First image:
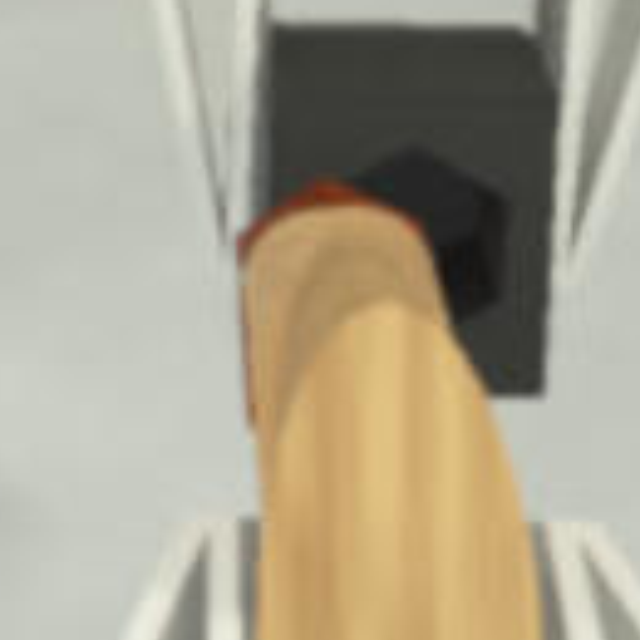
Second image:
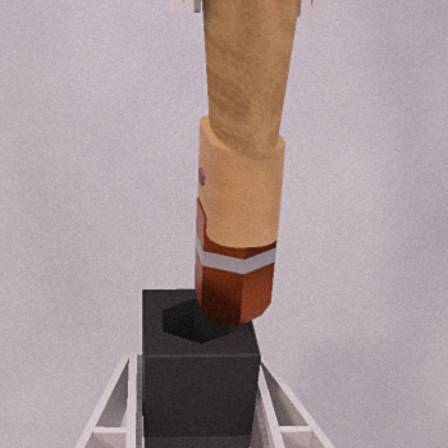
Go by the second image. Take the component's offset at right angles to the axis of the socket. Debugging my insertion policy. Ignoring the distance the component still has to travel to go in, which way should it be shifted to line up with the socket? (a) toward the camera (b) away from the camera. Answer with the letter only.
a
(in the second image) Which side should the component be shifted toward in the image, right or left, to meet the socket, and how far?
Left, 6 mm
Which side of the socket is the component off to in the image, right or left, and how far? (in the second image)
Right, 6 mm
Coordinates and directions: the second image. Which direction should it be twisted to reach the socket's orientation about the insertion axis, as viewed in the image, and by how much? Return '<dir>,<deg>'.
clockwise,5
